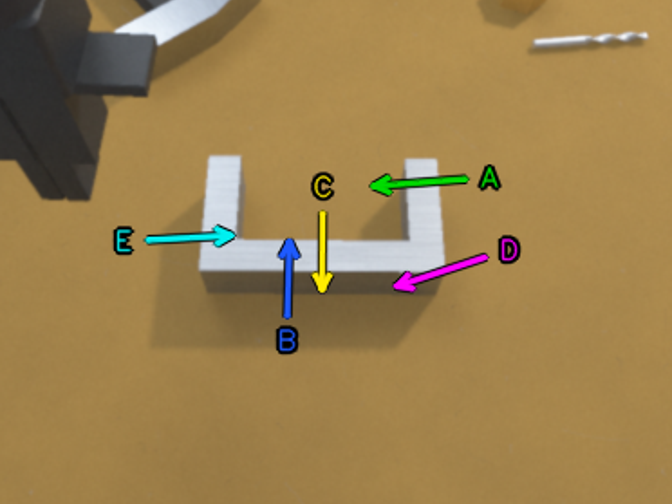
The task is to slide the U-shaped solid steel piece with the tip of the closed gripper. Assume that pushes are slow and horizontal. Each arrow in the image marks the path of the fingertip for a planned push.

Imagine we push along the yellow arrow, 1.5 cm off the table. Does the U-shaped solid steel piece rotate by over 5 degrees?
No.
